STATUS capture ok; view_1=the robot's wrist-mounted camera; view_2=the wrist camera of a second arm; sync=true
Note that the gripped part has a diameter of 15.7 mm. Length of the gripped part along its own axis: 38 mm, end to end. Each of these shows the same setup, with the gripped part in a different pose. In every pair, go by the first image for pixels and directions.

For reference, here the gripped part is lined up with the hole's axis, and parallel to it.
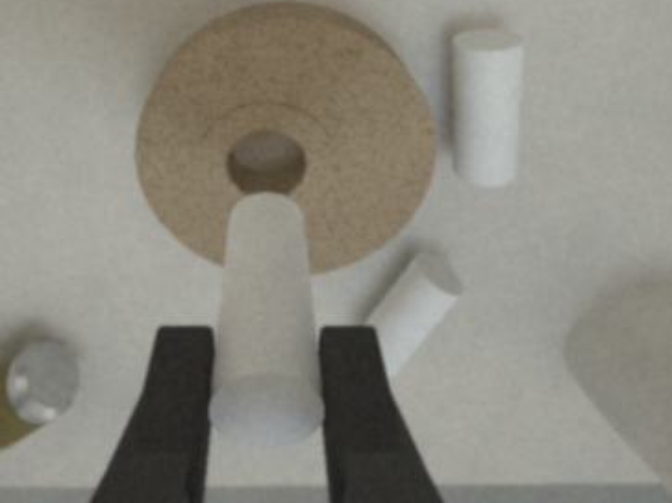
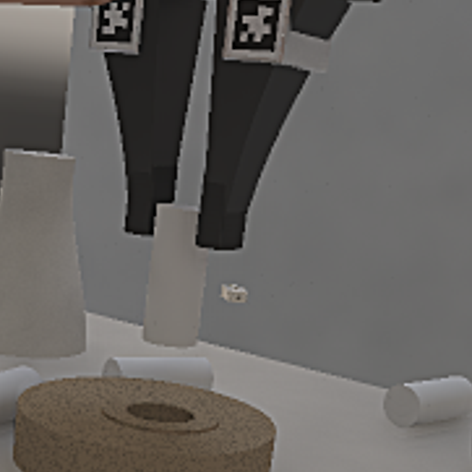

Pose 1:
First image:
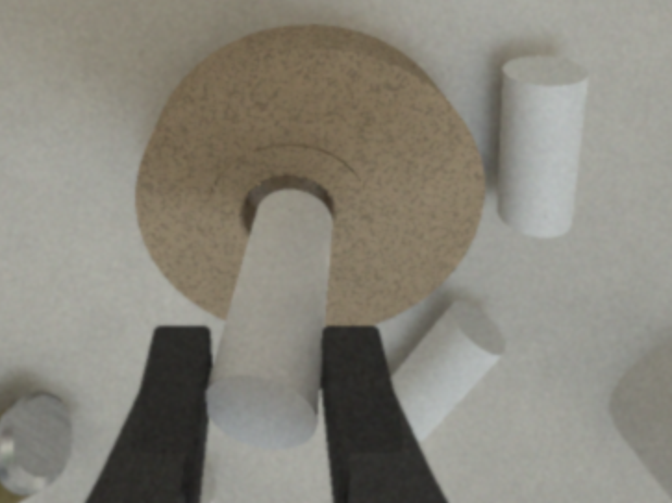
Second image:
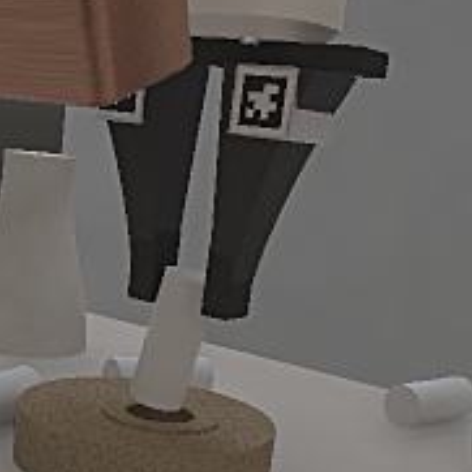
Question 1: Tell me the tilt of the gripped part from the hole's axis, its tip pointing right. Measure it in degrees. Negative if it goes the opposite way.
10

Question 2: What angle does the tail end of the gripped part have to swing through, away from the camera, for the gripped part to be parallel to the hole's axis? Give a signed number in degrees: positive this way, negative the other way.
-2

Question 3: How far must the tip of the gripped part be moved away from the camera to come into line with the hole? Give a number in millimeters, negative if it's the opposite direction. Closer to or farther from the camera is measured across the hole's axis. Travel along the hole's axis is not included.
2

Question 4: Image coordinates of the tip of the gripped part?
x=293, y=220

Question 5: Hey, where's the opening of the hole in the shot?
x=287, y=215

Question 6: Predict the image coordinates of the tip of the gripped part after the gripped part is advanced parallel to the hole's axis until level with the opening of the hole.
x=293, y=208

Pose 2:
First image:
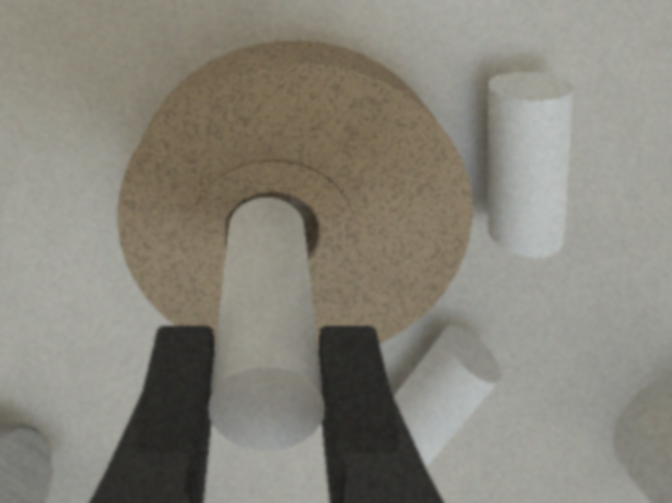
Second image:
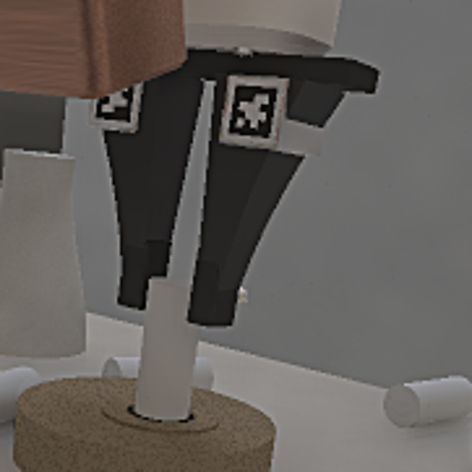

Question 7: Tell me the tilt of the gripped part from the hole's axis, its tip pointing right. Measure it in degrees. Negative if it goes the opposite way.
0

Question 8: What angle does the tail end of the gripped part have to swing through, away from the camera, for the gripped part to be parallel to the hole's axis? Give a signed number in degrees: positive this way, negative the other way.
0

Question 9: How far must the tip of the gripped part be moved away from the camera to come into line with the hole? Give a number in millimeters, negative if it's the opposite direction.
1

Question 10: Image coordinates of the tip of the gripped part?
x=266, y=229

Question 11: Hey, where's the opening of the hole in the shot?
x=272, y=234

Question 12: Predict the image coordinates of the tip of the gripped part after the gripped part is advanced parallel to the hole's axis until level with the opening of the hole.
x=266, y=228
